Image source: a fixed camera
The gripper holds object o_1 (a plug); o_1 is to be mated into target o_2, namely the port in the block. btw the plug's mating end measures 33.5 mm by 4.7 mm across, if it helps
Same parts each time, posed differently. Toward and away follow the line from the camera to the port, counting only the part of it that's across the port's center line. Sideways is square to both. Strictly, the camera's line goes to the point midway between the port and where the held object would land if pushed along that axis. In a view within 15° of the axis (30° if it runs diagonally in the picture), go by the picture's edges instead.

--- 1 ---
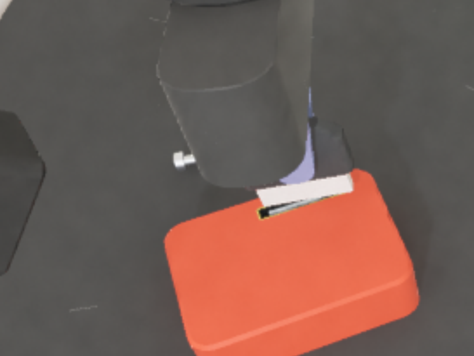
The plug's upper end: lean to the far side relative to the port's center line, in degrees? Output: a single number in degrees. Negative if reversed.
+4
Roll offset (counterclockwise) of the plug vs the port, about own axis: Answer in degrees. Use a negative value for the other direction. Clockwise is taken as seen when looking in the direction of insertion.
-17
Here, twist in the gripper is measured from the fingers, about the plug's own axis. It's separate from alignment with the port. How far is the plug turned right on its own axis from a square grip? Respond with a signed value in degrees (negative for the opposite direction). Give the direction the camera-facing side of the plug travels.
0
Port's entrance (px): (304, 200)

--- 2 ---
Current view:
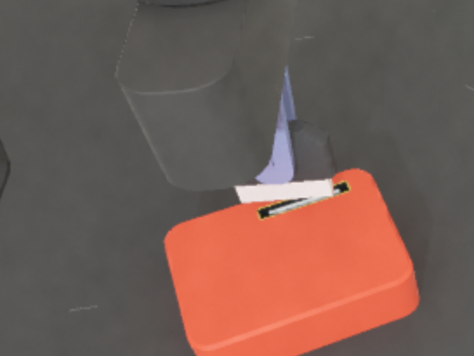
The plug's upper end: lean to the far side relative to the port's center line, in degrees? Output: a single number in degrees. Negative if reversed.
+1
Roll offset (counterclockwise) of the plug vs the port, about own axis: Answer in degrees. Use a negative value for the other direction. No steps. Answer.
-20
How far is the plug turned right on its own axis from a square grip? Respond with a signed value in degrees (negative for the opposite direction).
0
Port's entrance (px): (304, 200)

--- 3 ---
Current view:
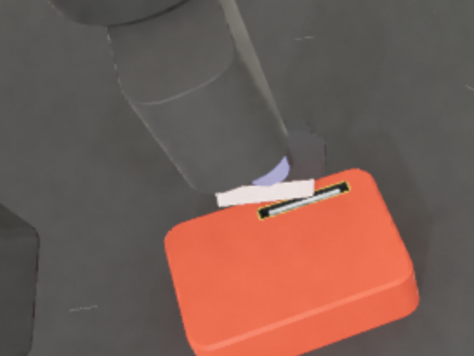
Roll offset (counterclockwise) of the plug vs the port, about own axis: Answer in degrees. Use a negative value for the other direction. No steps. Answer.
0
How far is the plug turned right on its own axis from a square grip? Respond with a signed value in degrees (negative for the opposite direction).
0
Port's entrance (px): (304, 200)

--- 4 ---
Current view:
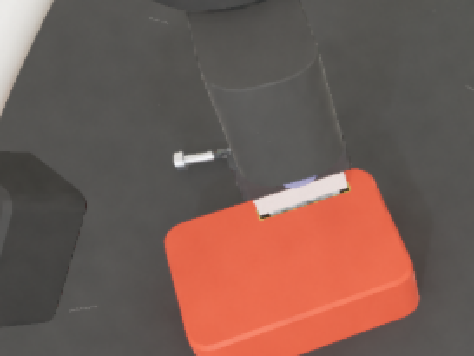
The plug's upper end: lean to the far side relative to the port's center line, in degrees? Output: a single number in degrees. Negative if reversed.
0
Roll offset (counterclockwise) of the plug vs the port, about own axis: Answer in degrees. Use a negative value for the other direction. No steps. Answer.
0
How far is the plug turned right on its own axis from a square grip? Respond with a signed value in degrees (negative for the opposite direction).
+2
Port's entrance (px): (304, 200)

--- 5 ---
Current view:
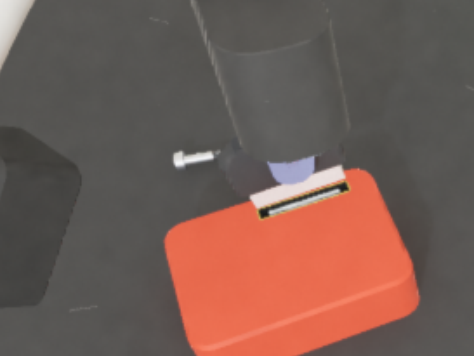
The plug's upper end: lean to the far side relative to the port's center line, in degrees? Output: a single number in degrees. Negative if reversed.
-6
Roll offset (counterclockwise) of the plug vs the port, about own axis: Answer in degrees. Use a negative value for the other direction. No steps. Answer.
-5
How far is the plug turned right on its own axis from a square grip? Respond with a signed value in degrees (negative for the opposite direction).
-5
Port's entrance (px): (304, 200)

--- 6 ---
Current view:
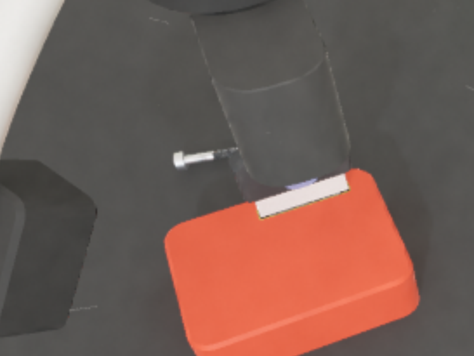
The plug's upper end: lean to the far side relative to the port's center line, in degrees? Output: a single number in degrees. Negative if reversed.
0
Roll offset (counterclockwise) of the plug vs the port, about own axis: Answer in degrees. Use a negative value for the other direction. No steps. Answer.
0
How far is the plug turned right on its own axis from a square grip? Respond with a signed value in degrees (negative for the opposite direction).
0
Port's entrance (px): (304, 200)
